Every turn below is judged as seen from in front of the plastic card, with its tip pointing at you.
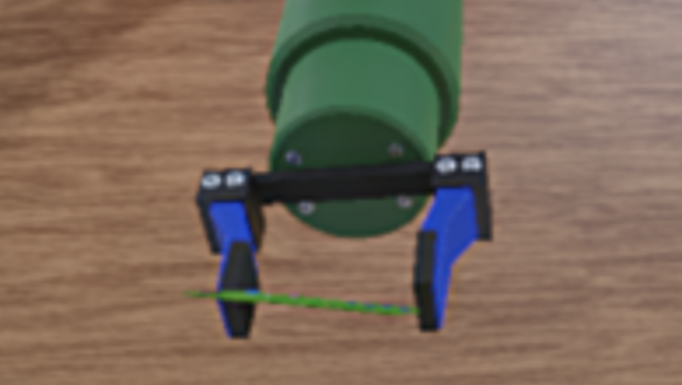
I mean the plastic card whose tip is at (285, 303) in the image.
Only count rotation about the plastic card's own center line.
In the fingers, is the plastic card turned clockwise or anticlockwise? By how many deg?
clockwise, 8°

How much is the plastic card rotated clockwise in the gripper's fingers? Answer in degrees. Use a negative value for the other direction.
8
